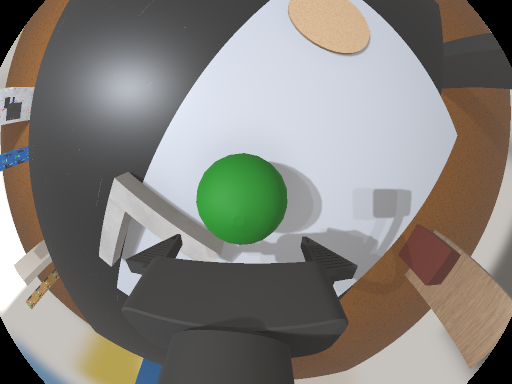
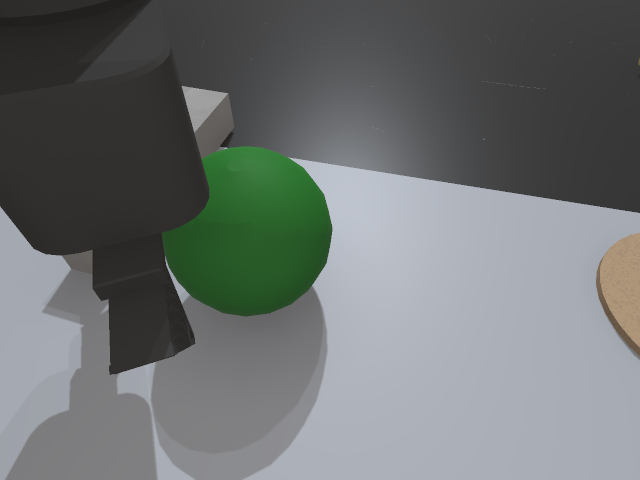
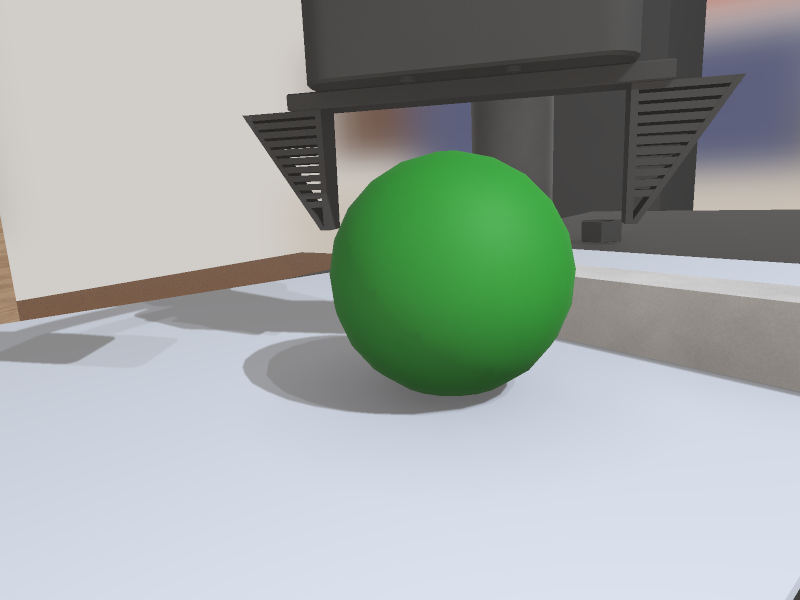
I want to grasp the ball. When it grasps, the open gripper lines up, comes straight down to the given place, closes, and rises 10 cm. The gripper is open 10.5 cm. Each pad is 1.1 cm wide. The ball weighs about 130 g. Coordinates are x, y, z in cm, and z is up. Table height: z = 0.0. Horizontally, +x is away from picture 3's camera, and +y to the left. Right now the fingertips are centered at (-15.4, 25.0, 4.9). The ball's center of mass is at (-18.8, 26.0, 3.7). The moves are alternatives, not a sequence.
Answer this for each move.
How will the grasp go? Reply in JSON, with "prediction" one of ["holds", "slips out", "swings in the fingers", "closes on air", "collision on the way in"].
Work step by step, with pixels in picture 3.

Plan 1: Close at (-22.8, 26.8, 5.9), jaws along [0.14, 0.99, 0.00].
Open fingertips: (216, 216) and (671, 199)
Their height above the table: 5.9 cm
Way in: clear.
Between the pads: nothing. They close 0.6 cm to the side of it.
Answer: {"prediction": "closes on air"}

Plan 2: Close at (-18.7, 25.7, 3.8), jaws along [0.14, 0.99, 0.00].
Open fingertips: (296, 272) and (637, 265)
Their height above the table: 3.8 cm
Way in: clear.
The fingers overlap it by 3.5 cm from their tips.
Width at the pads: 7.3 cm
Once gripped, the pads press on it about 5° from head-on.
Weight: about 130 g
Center of mass: (449, 275), 0.2 cm horizontally from the middle of where it's gripped
The pads can hold that.
Answer: {"prediction": "holds"}
